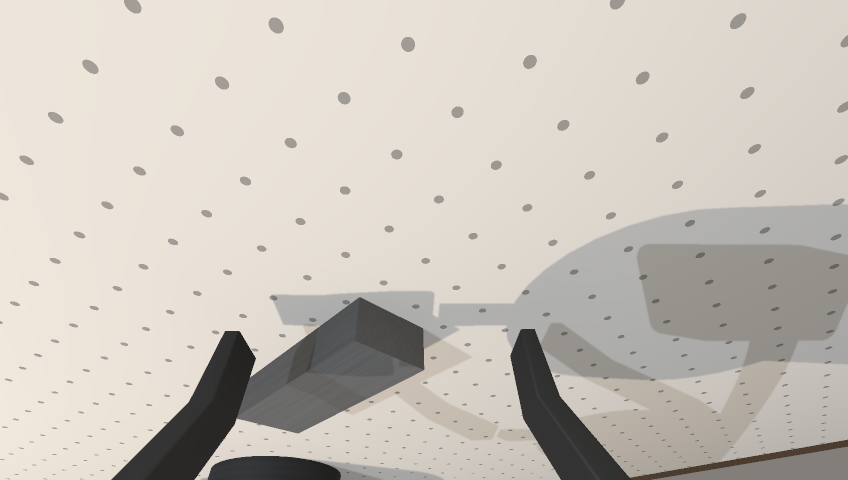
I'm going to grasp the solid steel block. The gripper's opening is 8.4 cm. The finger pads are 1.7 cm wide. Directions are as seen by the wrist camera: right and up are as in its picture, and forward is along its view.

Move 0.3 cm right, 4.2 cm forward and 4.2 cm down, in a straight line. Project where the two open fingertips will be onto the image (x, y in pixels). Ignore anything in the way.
(302, 416) and (498, 413)

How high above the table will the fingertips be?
1.3 cm

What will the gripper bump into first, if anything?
The solid steel block

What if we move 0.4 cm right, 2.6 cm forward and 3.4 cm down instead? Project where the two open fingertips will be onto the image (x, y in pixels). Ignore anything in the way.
(291, 415) and (508, 412)

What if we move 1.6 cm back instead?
(220, 362) and (529, 359)

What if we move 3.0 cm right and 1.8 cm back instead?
(329, 365) and (641, 361)

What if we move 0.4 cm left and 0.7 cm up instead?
(236, 323) and (502, 321)
